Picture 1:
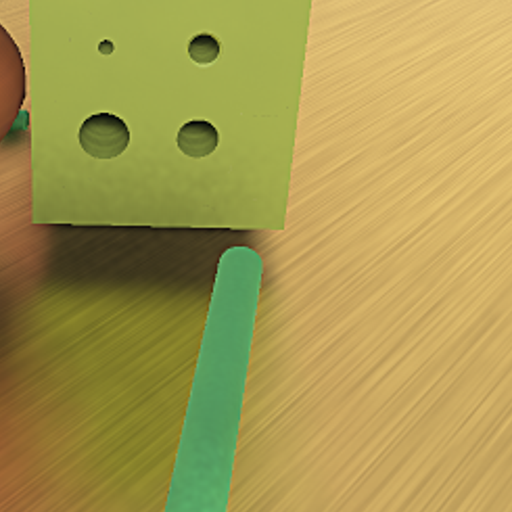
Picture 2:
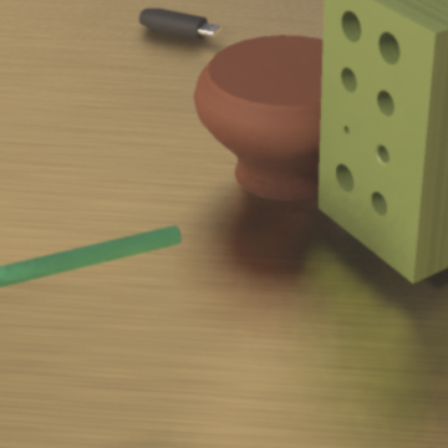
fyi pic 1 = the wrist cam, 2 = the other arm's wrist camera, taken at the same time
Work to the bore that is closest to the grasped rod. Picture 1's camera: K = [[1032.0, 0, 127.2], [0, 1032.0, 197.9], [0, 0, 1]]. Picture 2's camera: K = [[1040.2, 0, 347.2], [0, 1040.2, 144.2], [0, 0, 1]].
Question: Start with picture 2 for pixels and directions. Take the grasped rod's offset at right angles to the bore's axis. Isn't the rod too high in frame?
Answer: No
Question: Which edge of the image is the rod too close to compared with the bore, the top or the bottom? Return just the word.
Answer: bottom
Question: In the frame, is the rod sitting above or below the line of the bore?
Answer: Below
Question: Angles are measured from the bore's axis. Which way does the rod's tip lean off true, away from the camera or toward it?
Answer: Toward
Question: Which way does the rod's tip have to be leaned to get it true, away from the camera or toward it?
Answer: Away
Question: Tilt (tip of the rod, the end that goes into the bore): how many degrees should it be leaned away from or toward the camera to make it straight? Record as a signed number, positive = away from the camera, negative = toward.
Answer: 9°
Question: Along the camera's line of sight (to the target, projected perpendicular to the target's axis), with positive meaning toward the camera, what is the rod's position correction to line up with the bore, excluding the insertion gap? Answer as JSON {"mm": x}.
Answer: {"mm": 0.7}
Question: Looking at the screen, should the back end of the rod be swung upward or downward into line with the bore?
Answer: downward
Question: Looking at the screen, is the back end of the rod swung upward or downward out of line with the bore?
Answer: upward
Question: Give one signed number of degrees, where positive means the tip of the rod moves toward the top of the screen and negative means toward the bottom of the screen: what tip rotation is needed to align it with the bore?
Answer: 7
